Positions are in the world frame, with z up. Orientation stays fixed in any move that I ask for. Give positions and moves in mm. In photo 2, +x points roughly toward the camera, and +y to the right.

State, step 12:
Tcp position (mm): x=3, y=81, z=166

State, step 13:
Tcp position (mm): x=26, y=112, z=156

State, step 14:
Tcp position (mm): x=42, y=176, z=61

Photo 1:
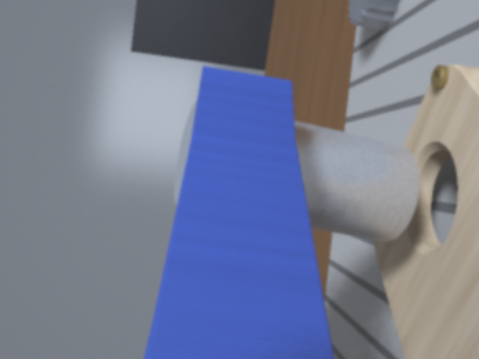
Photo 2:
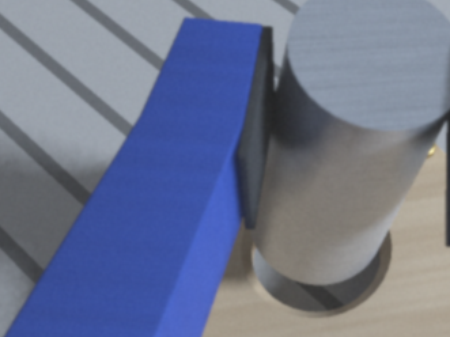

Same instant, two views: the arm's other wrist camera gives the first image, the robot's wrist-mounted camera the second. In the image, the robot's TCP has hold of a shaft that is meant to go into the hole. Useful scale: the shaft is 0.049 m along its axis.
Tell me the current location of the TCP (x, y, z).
x=42, y=176, z=61

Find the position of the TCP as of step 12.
x=3, y=81, z=166

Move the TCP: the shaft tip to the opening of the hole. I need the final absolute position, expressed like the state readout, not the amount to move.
x=42, y=176, z=52
